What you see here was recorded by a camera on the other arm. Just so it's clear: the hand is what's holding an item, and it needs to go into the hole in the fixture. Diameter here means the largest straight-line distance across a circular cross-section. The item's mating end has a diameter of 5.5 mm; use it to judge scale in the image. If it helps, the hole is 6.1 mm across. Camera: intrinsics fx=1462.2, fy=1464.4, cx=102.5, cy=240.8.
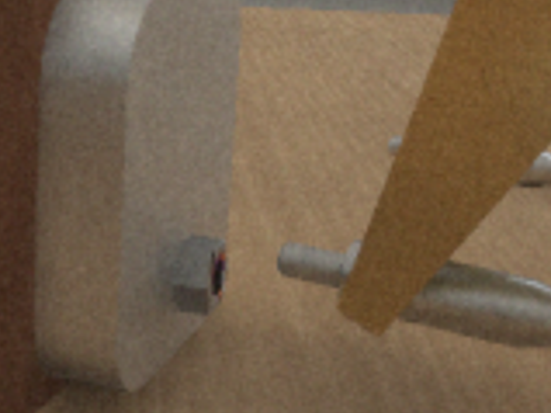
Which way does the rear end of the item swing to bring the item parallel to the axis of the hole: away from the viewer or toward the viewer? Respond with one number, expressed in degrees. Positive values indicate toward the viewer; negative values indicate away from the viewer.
-2
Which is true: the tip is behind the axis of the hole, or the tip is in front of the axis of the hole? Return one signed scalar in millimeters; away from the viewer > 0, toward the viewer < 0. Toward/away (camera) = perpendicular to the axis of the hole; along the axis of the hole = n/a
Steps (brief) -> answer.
Tip at (281, 257), hole at (218, 277)
Gap along the axis ≈ 11.7 mm
Pushed straight in, it lands at (209, 247)
Its miss has a component of 13.5 px toward the viewer
Scale that way ≈ 1.62 px/mm
Offset = 13.5 / 1.62 = 8.3 mm
Answer: -8.3
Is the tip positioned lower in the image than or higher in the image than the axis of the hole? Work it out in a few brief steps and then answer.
Tip at (281, 257), hole at (218, 277)
Gap along the axis ≈ 11.7 mm
Pushed straight in, it lands at (209, 247)
Its miss has a component of 28.8 px toward the top of the picture
Scale that way ≈ 6.19 px/mm
Offset = 28.8 / 6.19 = 4.7 mm
Answer: Higher
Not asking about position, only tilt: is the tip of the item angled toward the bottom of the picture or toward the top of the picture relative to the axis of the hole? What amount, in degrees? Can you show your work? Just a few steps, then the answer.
Tip at (281, 257)
30 mm back along its center line: (472, 301)
If it were straight, that would be at (476, 285)
The difference has a component of 15.9 px toward the bottom of the picture
At about 6.71 px/mm, that's 15.9 / 6.71 = 2.4 mm
Its rear end leans asin(2.4 / 30) = 5° that way, so its tip points toward the top of the picture
Answer: 5° up
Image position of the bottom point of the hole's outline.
(215, 295)
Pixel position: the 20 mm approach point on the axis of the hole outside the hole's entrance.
(338, 295)
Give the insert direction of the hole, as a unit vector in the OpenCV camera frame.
[-0.93, -0.14, 0.34]
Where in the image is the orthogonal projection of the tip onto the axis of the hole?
(287, 288)
